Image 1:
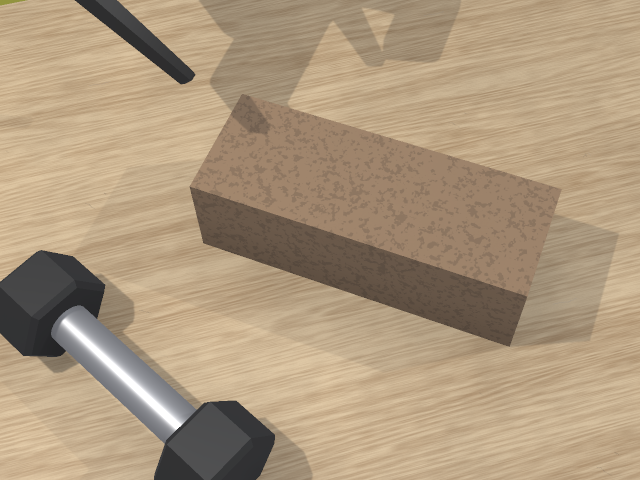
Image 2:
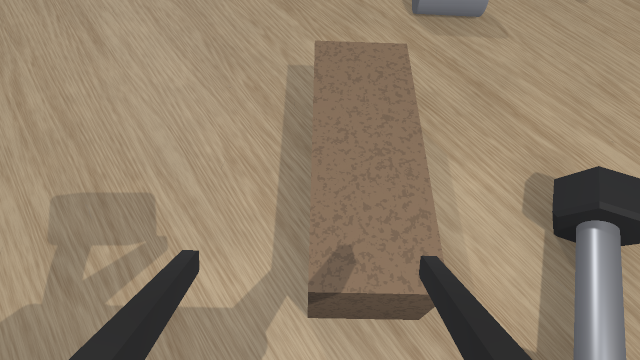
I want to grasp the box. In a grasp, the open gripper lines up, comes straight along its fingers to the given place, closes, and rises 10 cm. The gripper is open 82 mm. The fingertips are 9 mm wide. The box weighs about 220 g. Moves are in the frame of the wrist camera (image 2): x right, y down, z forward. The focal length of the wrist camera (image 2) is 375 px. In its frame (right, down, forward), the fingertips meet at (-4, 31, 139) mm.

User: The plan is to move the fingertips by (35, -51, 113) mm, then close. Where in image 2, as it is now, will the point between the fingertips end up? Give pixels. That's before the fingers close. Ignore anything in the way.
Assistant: (366, 150)

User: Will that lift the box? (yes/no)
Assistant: yes
